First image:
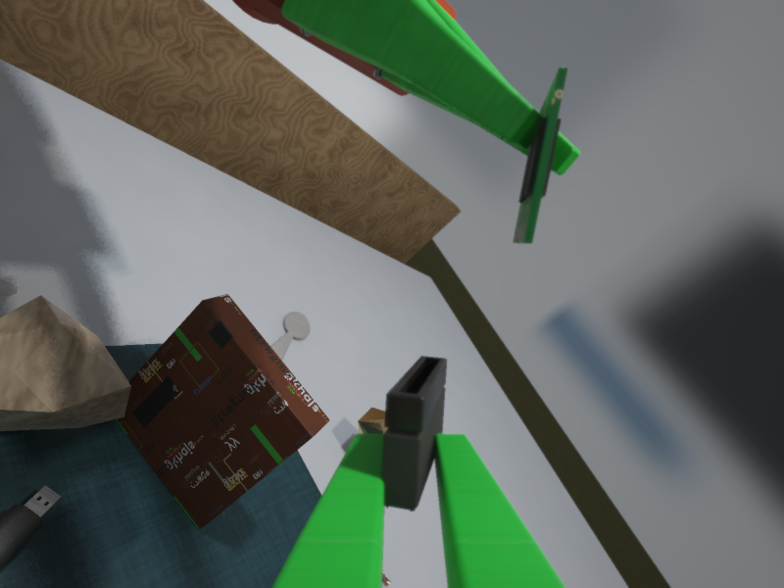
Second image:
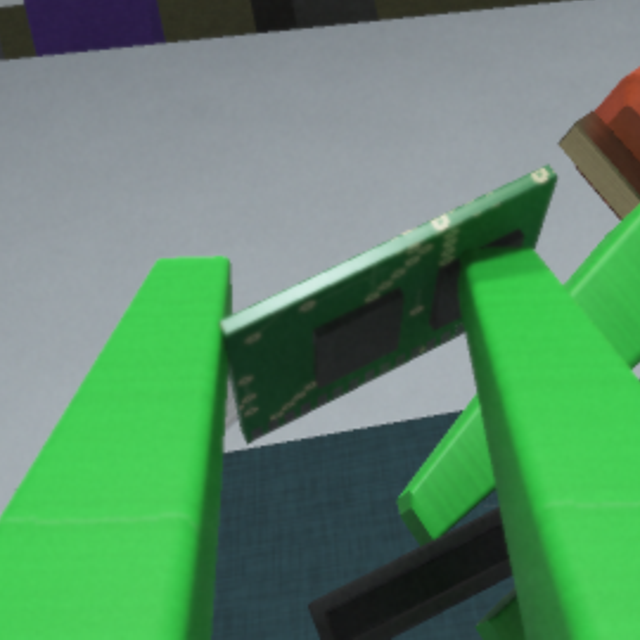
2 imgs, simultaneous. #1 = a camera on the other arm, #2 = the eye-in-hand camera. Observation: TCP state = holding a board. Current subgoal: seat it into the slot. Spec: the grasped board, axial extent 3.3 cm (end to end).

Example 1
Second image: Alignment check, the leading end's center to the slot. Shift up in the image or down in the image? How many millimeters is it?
18.0 mm down
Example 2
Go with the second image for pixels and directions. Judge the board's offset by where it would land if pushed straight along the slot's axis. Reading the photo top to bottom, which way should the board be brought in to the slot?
Toward the bottom
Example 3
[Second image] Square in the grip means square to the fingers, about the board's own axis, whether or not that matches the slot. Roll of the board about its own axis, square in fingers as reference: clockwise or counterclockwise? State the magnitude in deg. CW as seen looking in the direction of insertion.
24° counterclockwise
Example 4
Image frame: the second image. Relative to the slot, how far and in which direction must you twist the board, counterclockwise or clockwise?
Twist it 2° clockwise.
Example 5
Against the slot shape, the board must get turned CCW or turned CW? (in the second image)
CW
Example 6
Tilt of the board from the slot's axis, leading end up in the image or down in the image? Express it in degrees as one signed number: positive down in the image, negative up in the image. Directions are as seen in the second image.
8
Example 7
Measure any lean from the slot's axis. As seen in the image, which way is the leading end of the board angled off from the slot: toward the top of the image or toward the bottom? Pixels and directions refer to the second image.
bottom
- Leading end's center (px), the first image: (520, 243)
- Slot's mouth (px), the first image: (421, 372)
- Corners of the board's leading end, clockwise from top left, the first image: (512, 242), (523, 242), (532, 243), (518, 243)
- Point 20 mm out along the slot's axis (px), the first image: (426, 290)
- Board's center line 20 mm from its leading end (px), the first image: (538, 156)
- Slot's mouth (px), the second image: (463, 562)
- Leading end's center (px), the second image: (383, 367)
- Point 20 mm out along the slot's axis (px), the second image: (481, 552)
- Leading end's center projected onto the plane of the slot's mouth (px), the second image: (373, 414)
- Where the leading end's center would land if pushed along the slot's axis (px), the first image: (511, 379)
